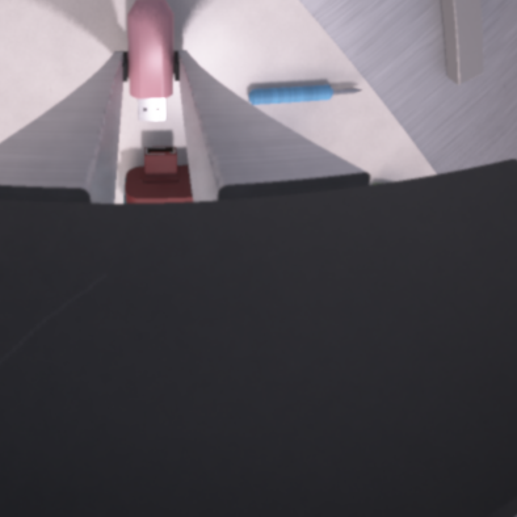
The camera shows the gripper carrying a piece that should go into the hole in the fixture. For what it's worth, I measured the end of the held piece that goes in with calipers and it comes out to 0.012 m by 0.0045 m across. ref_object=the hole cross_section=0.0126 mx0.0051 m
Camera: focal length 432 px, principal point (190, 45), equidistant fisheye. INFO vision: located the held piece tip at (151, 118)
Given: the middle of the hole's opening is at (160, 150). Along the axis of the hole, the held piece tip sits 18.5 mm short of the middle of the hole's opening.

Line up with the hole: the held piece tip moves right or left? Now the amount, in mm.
right, 3.5 mm
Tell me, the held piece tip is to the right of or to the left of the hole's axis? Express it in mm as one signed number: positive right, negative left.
-3.5
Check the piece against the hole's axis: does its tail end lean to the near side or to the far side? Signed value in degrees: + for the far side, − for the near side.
0
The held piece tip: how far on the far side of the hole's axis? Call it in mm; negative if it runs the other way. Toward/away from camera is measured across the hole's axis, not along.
-2.3
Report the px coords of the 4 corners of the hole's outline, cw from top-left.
(146, 147), (173, 147), (174, 153), (146, 153)
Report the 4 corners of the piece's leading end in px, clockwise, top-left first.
(138, 116), (165, 115), (165, 120), (138, 121)
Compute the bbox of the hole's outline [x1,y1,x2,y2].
[146, 147, 174, 153]
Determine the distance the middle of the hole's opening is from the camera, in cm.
20.1 cm
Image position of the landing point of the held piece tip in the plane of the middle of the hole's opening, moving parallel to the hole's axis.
(152, 153)
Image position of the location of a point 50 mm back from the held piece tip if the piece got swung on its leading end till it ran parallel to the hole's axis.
(150, 6)
